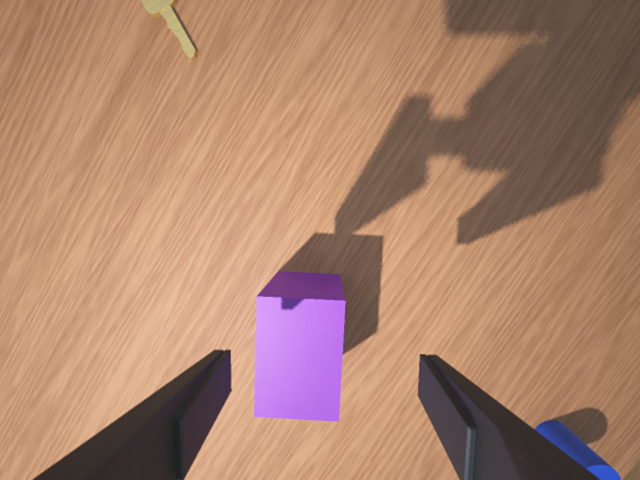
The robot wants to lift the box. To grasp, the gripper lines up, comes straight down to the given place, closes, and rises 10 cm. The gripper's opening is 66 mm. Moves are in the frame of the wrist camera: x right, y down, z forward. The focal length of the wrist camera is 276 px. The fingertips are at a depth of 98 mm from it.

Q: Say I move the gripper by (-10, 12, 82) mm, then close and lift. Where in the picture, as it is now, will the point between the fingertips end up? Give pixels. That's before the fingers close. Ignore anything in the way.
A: (307, 329)

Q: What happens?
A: It's held firmly, and lifts cleanly.
